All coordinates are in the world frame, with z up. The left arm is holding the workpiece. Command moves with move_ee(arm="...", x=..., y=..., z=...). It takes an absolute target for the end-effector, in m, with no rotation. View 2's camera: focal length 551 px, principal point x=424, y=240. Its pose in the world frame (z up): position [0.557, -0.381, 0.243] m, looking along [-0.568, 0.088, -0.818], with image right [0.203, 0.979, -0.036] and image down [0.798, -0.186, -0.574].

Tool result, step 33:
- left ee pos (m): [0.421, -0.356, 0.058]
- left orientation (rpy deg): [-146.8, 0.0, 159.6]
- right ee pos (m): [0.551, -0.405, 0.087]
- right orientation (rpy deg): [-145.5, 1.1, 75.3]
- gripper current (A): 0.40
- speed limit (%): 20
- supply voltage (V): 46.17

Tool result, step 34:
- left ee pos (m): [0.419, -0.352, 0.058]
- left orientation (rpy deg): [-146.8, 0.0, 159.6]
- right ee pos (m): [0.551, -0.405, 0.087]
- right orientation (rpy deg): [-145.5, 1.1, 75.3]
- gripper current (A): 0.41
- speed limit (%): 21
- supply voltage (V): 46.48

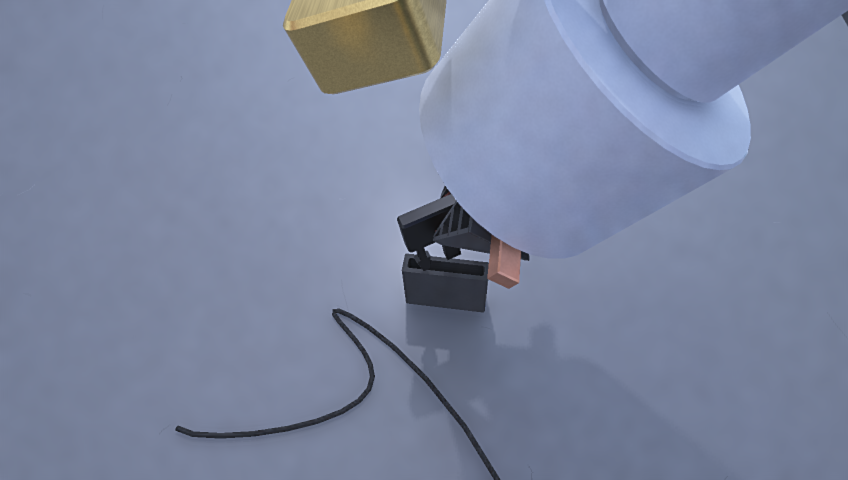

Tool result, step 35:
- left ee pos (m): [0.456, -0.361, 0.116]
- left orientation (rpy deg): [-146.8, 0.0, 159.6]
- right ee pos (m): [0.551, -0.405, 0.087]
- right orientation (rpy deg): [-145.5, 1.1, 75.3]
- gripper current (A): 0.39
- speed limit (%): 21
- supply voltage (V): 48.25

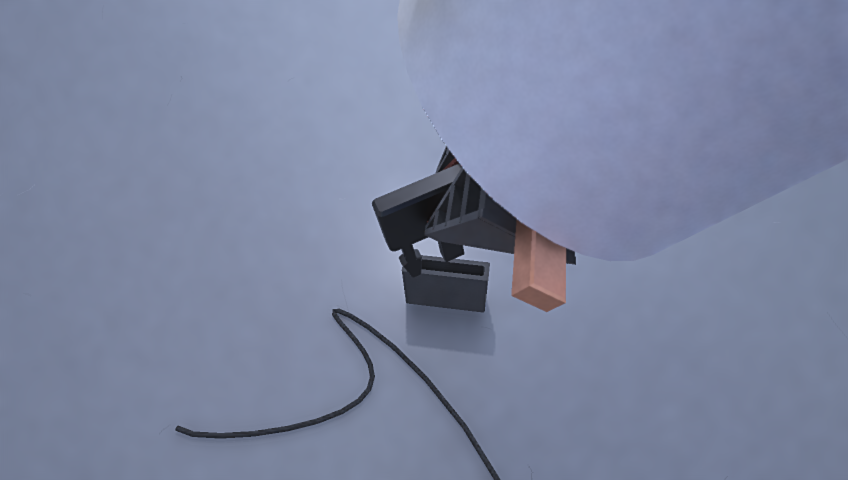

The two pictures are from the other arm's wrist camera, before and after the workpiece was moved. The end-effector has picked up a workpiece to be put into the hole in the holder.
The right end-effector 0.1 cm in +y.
move_ee(arm="right", x=0.551, y=-0.404, z=0.087)
